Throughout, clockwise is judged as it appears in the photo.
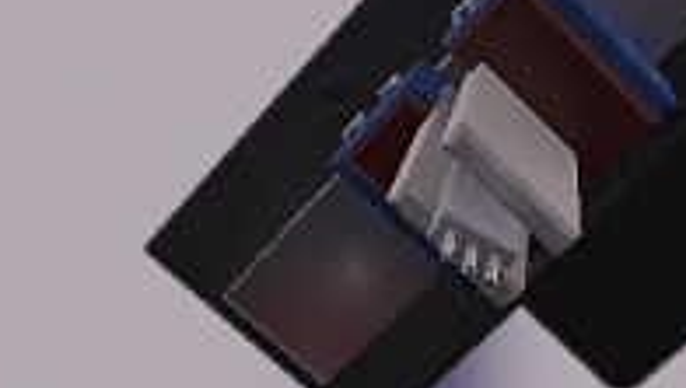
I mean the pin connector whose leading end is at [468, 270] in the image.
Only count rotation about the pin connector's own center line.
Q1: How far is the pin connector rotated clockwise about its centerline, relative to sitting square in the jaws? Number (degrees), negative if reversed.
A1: -13
